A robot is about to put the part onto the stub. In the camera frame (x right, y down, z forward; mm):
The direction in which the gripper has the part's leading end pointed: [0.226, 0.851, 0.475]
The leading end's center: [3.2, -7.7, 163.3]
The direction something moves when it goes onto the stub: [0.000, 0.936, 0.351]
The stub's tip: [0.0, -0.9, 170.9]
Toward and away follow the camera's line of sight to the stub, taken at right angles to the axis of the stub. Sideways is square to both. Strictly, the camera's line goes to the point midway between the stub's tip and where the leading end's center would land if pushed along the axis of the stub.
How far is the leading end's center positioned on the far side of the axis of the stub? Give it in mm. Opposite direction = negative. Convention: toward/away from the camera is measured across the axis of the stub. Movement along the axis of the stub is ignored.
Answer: -5
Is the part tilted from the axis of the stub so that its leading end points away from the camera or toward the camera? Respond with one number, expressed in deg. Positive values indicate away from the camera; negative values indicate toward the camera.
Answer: 8.8
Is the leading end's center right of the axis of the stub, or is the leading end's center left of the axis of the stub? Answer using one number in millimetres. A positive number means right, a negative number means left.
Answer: 3
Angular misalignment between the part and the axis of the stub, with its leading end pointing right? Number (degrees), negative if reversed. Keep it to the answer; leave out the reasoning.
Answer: 13.0
